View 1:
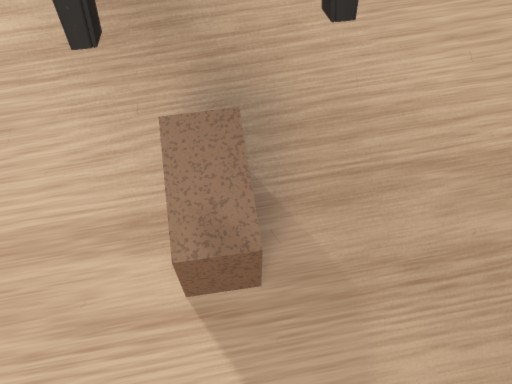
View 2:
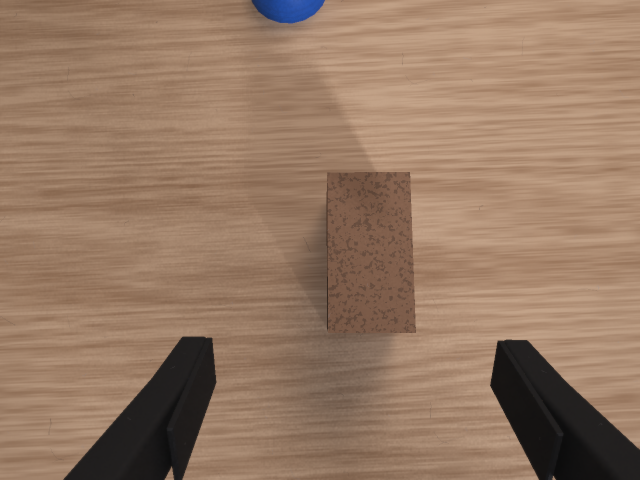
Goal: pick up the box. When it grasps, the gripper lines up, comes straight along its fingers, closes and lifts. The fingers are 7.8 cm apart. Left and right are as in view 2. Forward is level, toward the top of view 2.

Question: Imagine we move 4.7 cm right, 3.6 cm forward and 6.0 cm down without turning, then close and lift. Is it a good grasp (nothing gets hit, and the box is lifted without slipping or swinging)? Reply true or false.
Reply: false

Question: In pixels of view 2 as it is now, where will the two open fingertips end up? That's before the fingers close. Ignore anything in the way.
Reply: (362, 259) and (547, 260)

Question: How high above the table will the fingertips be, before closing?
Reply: 2.7 cm
